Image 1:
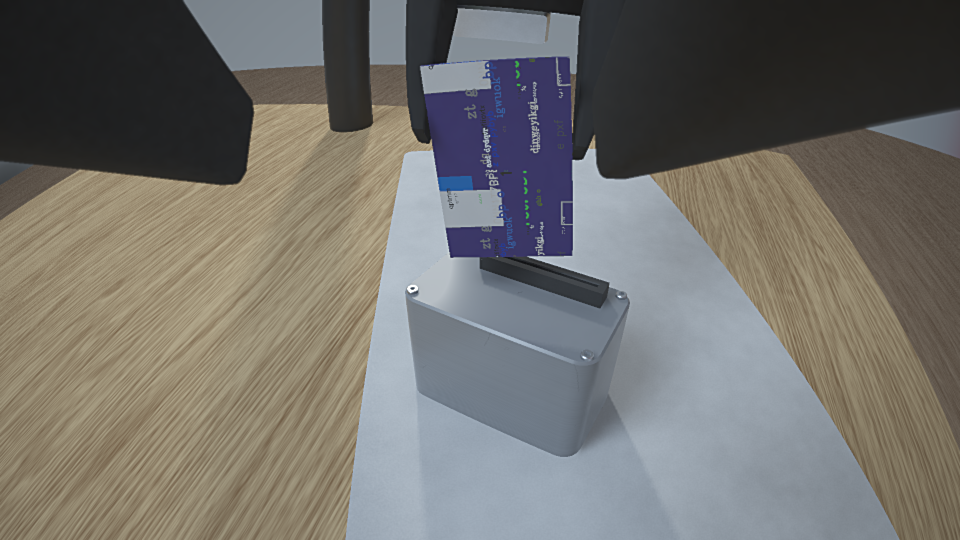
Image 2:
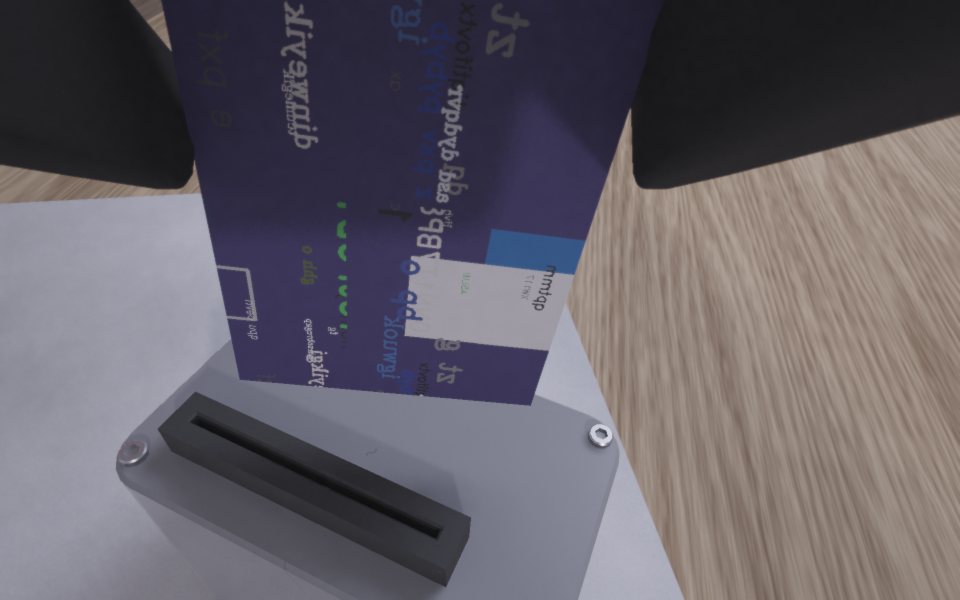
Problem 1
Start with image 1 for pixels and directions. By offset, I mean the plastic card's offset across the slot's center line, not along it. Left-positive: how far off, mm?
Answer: 14.8 mm
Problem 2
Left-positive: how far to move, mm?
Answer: -14.8 mm
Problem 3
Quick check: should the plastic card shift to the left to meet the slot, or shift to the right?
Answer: It should shift to the right.
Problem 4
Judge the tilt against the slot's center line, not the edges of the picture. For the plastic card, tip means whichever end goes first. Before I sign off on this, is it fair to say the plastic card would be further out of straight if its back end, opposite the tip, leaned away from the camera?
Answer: No
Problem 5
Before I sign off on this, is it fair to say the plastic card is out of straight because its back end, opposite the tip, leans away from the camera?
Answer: No
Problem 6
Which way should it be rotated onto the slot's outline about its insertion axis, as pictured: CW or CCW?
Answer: CW
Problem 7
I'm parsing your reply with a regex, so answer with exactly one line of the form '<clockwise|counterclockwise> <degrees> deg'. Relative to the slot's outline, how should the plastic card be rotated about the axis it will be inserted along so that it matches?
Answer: clockwise 23.9 deg
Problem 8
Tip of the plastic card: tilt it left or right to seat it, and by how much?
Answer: Left by 5.5°
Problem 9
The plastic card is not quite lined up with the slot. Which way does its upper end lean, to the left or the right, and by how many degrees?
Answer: To the left, 5.5°
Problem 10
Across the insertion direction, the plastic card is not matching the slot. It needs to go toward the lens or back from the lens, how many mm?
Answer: Back from the lens, 10.2 mm.
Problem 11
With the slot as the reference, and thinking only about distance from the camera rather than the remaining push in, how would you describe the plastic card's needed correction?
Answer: Further from the camera
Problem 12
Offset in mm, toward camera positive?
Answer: 10.2 mm
